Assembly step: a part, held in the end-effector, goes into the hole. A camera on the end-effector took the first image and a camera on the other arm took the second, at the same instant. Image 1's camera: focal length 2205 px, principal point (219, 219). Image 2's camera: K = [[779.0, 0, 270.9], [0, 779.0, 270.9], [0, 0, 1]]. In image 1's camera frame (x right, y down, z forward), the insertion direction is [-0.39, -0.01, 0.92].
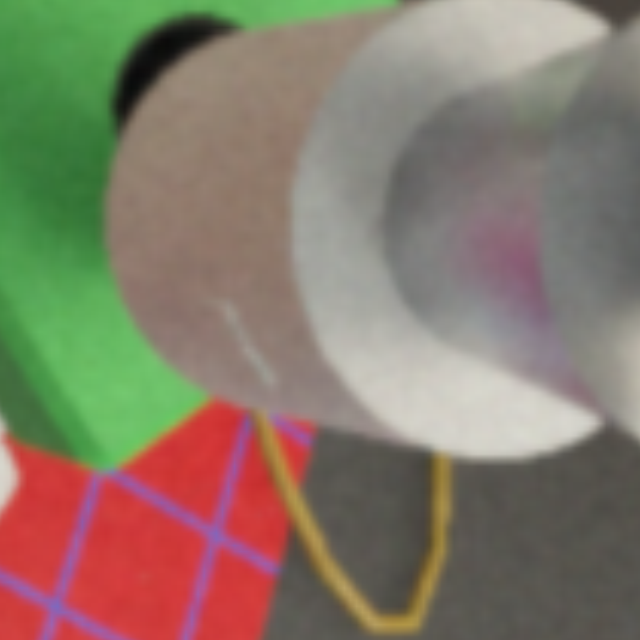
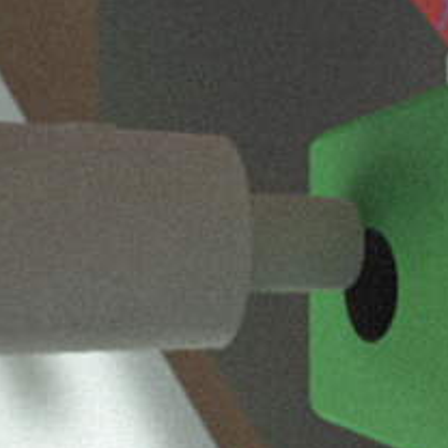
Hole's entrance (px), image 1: (200, 107)
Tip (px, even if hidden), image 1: (189, 217)
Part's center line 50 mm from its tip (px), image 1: (470, 223)
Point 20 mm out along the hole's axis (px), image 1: (295, 98)
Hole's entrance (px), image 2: (369, 285)
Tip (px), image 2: (343, 244)
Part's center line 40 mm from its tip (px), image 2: (80, 240)
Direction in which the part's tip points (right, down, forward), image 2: [0.93, 0.00, 0.36]
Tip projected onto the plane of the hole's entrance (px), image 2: (346, 244)
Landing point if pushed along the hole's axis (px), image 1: (187, 217)

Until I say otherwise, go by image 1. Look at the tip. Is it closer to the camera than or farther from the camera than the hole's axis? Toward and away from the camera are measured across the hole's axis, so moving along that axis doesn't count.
Closer

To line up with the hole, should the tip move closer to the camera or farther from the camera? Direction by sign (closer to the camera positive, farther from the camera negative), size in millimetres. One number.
-1.6

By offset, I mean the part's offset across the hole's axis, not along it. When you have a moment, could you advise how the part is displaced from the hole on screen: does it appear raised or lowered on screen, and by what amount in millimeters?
Lowered, 9.6 mm

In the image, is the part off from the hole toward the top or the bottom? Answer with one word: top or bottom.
bottom
